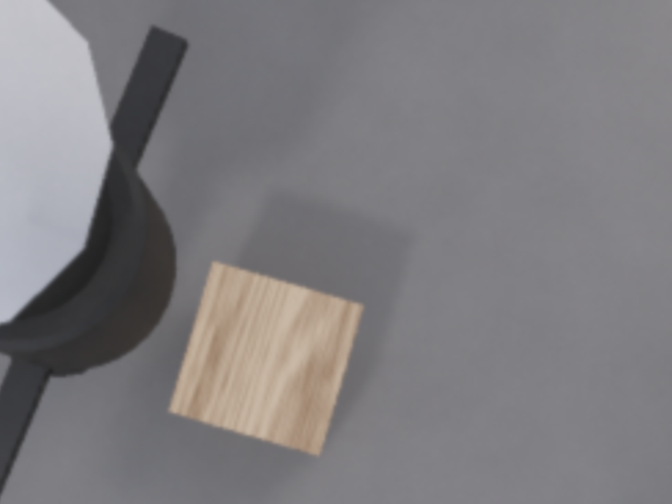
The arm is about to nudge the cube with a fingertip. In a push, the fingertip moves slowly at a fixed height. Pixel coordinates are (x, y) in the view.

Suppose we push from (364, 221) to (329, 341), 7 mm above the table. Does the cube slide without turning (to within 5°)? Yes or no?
No
